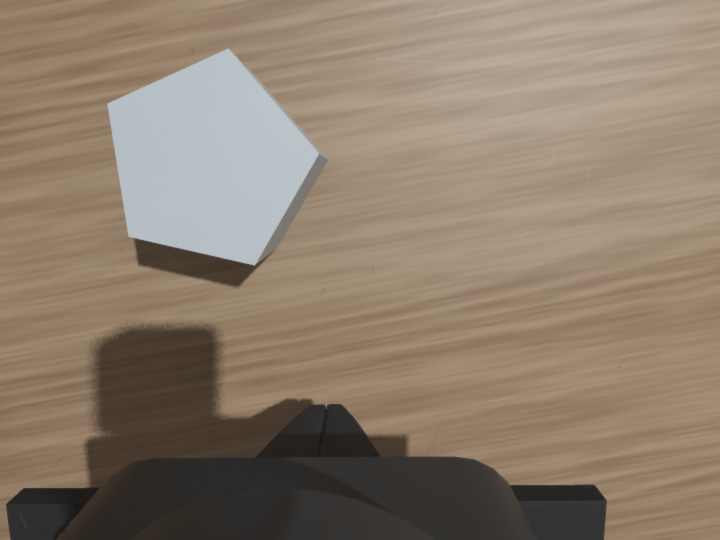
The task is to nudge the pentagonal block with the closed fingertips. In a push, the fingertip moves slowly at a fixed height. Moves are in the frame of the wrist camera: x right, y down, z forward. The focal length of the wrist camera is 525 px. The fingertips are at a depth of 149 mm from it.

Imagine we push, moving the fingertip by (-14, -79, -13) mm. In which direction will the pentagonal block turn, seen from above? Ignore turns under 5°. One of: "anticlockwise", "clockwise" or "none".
anticlockwise

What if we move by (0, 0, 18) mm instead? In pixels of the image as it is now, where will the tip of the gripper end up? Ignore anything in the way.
(330, 398)

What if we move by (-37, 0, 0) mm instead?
(196, 414)
